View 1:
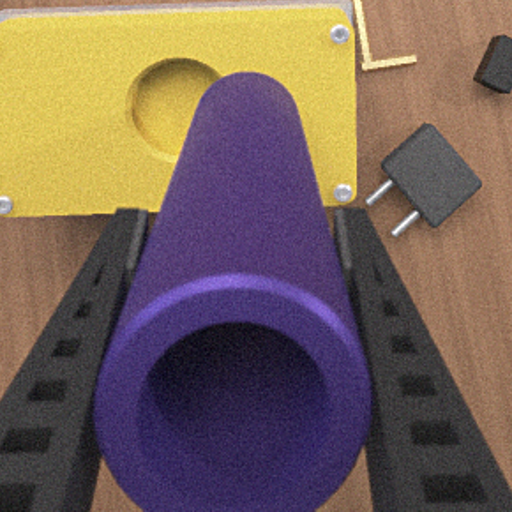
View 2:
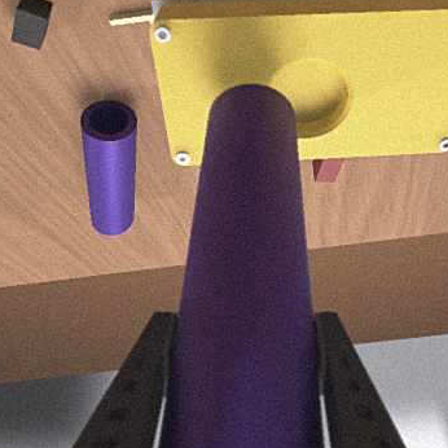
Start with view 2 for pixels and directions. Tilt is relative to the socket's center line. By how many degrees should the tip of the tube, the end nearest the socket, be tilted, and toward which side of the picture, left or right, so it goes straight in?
3° to the left
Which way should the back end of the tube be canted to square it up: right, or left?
It should be canted right.
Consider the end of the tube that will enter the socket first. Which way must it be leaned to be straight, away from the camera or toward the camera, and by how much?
Away from the camera, 5°
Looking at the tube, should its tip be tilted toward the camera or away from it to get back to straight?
away
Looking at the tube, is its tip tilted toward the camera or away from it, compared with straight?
toward
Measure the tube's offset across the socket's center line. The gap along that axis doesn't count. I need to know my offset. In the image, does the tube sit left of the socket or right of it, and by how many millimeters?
Left of it, 25 mm
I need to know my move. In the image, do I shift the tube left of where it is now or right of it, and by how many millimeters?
Right of it, 25 mm
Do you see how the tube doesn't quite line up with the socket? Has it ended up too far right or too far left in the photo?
It's ended up too far left.
